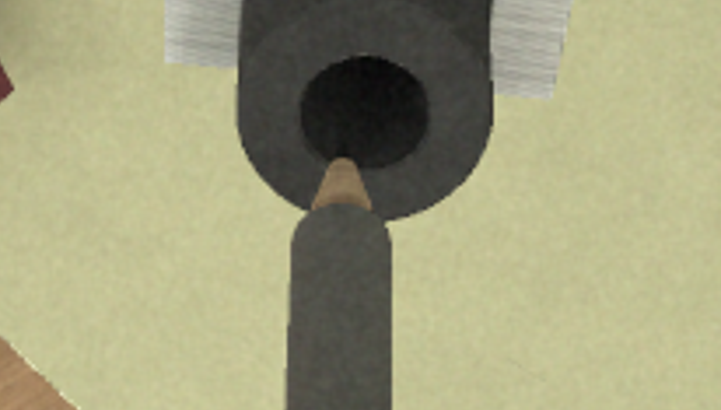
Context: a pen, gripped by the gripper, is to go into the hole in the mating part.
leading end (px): (342, 146)
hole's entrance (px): (364, 117)
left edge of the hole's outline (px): (300, 116)
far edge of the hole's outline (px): (363, 173)
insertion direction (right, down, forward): [0.02, -0.76, 0.65]
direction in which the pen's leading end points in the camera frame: [0.02, -0.77, 0.64]
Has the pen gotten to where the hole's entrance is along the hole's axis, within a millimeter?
yes
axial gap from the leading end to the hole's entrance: 0.2 mm
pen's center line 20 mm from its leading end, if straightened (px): (340, 292)
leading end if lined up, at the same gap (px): (364, 118)
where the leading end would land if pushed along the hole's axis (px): (343, 145)
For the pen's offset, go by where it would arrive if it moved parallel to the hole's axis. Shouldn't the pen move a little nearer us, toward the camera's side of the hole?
Yes
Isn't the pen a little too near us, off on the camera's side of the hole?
No
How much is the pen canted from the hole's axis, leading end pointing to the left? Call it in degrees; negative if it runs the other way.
0
